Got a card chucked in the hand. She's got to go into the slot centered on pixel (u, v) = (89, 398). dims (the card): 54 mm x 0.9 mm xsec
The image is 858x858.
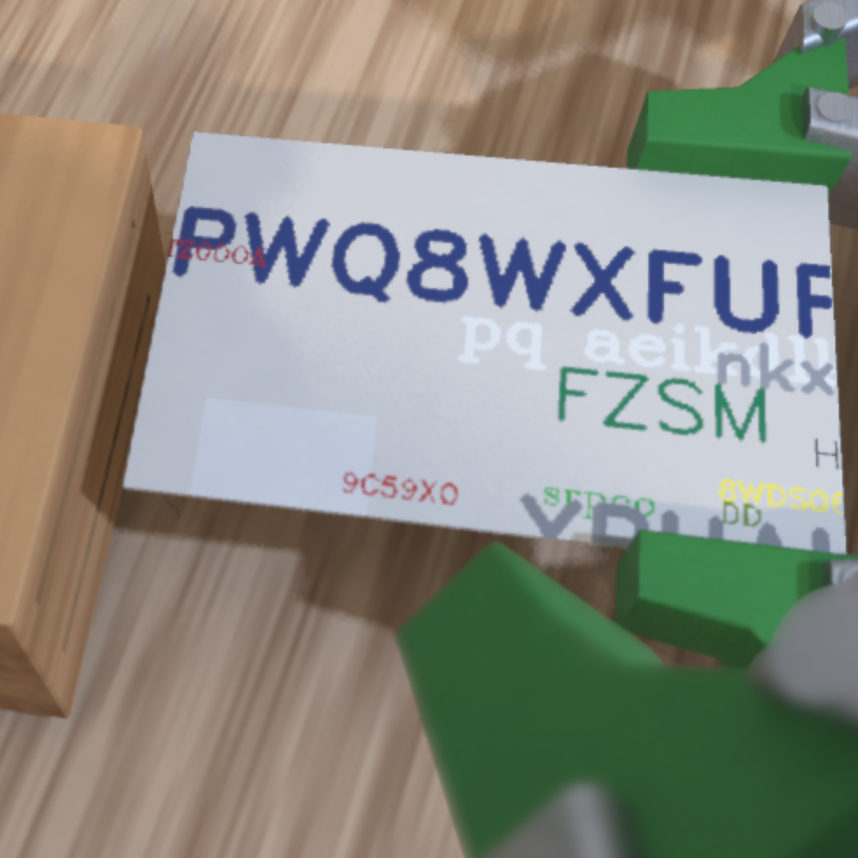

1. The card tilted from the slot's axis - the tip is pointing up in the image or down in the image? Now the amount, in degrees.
1.0° down

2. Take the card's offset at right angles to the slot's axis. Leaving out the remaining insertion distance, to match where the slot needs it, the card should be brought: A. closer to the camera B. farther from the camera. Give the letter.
A

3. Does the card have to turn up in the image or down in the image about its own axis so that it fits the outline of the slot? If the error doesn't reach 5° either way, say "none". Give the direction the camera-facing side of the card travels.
none

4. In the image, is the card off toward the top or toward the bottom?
Top

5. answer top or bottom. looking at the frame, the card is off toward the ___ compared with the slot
top

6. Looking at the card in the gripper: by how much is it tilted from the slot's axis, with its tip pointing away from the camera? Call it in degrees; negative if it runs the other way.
-0.5

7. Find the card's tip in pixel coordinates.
(159, 299)

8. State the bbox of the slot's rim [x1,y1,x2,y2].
[35, 217, 135, 606]

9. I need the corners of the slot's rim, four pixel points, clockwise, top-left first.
(133, 217), (135, 227), (39, 606), (35, 599)

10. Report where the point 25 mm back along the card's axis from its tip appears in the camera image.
(347, 318)

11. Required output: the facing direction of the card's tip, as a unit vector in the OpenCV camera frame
[-0.99, -0.11, 0.12]

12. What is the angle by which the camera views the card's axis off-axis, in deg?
79.5

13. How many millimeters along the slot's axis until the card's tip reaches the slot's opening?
6.0 mm

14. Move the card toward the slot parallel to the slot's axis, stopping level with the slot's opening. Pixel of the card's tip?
(115, 293)

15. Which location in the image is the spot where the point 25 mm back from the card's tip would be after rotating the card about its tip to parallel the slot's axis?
(347, 321)

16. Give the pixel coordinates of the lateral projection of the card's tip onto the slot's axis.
(135, 404)
